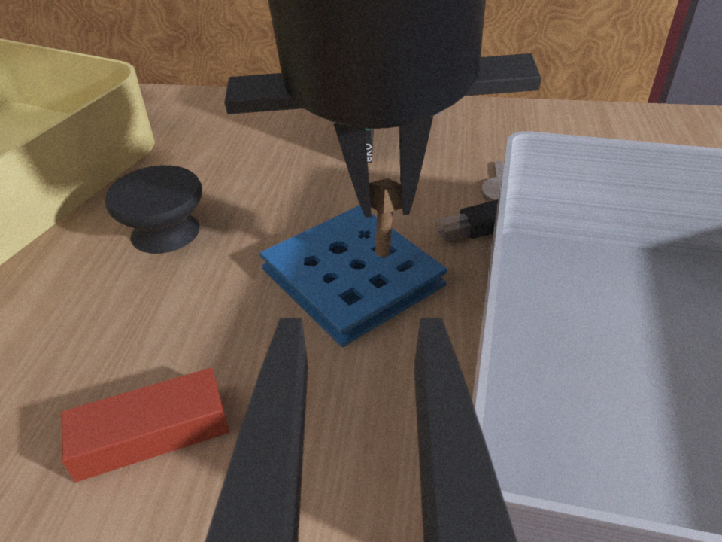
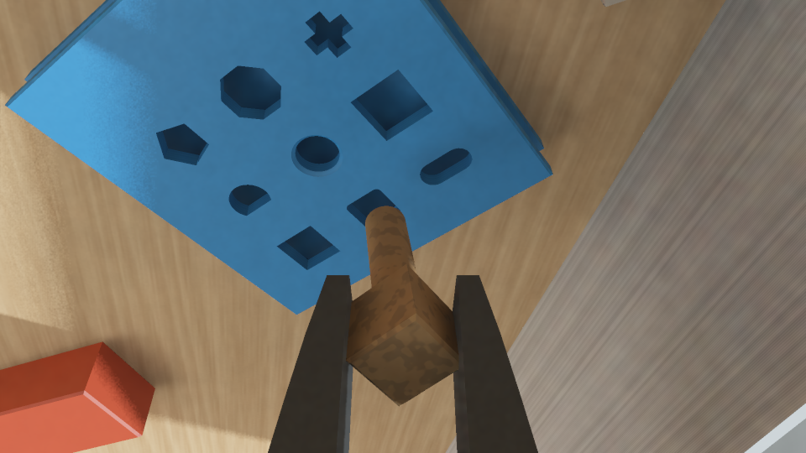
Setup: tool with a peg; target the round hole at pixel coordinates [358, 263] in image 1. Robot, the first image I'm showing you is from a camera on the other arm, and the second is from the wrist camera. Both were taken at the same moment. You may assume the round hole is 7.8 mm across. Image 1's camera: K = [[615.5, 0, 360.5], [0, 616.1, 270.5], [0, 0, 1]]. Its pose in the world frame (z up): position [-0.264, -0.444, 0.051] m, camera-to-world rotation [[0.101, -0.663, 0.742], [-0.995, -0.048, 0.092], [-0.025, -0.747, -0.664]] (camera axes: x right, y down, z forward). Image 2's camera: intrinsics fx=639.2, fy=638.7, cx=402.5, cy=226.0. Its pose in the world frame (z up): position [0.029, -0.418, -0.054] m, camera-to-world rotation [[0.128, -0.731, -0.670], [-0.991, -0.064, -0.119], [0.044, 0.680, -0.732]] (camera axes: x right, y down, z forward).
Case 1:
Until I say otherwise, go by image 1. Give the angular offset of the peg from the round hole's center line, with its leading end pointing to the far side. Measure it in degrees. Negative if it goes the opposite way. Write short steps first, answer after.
If it were straight, the peg would be seen about 50° from end-on
It's seen about 62° from end-on
Its tail end leans 62 - 50 = 12° to the far side, so its leading end points to the near side
So: -12

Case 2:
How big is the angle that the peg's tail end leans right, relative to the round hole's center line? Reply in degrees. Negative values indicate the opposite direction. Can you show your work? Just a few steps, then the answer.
Leading end at (382, 253)
30 mm back along its center line: (385, 193)
If it were straight, that would be at (382, 200)
The difference has a component of 3.7 px right
At about 2.28 px/mm, that's 3.7 / 2.28 = 1.6 mm
Its tail end leans asin(1.6 / 30) = 3° that way, so its leading end points left
So: 3

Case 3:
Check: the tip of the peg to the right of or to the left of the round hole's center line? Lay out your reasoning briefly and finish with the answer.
Leading end at (382, 253), round hole at (358, 263)
Gap along the axis ≈ 11.2 mm
Pushed straight in, it lands at (382, 271)
Its miss has a component of 24.3 px right
Scale that way ≈ 2.07 px/mm
Offset = 24.3 / 2.07 = 11.7 mm
So: right

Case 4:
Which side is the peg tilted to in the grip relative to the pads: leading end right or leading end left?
left

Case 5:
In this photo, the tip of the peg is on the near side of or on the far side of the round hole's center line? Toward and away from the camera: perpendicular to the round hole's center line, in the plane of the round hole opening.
near side
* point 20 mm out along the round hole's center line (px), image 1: (357, 231)
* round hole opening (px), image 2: (317, 156)
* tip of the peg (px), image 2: (385, 223)
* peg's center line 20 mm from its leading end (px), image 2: (396, 294)
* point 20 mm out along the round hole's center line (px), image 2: (310, 234)
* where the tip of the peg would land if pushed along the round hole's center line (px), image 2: (384, 182)

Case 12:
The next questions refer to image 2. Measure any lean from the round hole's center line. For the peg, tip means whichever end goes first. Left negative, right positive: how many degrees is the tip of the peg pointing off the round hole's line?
-3°

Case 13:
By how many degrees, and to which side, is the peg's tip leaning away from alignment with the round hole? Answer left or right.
3 degrees, left
